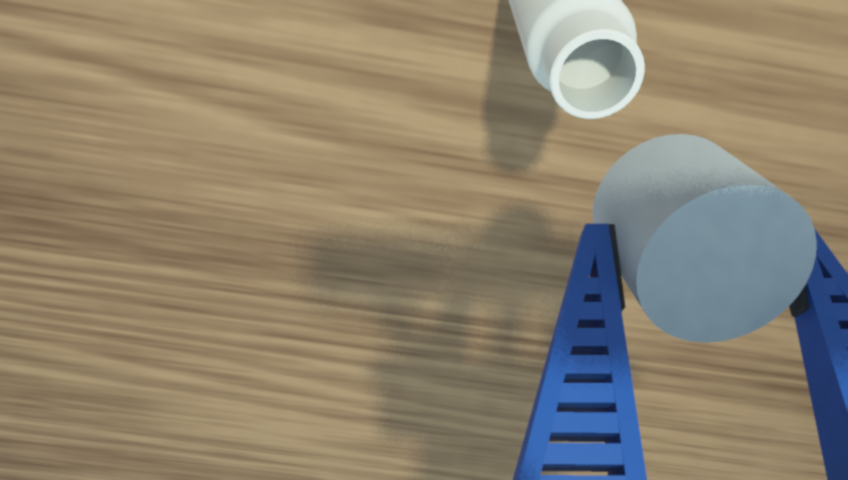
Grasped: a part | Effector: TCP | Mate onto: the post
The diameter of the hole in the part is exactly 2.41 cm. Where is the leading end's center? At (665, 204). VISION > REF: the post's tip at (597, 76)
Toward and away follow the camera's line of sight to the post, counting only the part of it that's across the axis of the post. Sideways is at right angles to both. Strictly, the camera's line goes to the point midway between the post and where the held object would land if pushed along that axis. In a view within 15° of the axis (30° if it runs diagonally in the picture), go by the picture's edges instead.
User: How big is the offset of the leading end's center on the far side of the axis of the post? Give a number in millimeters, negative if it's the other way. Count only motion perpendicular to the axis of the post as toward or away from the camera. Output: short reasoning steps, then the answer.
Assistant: Leading end at (665, 204), post at (597, 76)
Gap along the axis ≈ 44.1 mm
Pushed straight on, it lands at (615, 111)
Its miss has a component of 39.2 px away from the camera
Scale that way ≈ 3.61 px/mm
Offset = 39.2 / 3.61 = 10.9 mm
Answer: 10.9
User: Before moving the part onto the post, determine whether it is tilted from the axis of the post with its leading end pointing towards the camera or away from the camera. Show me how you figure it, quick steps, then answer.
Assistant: Leading end at (665, 204)
20 mm back along its center line: (710, 251)
If it were straight, that would be at (698, 267)
The difference has a component of 8.0 px towards the camera
At about 4.44 px/mm, that's 8.0 / 4.44 = 1.8 mm
Its tail end leans asin(1.8 / 20) = 5° that way, so its leading end points away from the camera
Answer: away
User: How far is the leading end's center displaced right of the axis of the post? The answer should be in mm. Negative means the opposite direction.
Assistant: 0.0
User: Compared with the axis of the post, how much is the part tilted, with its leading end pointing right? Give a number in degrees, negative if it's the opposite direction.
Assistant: -8
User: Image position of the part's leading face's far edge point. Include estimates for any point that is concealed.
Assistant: (694, 257)
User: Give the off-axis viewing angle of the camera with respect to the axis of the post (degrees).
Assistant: 25°
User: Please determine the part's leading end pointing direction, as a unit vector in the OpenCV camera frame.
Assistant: [-0.05, -0.45, 0.89]
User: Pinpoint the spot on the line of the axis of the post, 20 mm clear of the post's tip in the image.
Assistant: (615, 110)
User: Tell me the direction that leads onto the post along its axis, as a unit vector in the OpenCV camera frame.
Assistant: [0.02, -0.58, 0.81]
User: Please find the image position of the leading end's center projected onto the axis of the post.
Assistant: (643, 163)
